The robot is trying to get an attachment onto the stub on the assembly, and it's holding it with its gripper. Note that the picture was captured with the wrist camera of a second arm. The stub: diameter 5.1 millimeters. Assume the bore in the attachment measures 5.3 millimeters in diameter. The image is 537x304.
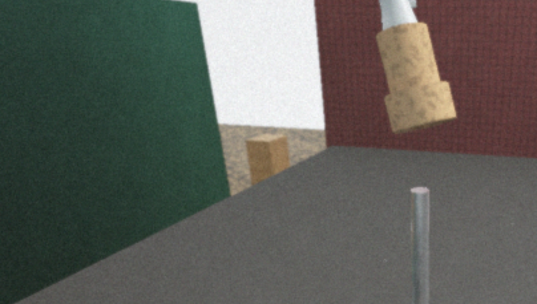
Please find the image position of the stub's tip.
(419, 190)
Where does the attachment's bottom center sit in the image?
(425, 126)
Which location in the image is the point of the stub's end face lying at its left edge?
(410, 190)
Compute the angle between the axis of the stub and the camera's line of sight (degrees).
72
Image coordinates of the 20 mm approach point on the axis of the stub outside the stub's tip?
(419, 116)
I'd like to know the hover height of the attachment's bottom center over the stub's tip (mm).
17.9
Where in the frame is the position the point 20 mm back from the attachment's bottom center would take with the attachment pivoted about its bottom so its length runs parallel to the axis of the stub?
(424, 41)
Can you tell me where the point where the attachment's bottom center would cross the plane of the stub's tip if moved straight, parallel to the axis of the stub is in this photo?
(425, 192)
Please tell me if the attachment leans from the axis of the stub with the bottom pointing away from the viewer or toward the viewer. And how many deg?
14° toward
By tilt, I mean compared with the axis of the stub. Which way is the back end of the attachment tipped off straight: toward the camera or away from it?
The back end is tipped away from the camera.
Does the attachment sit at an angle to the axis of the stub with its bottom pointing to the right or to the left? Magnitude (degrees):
14° right
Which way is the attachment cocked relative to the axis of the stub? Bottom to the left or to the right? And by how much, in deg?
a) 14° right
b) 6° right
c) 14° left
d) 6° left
a
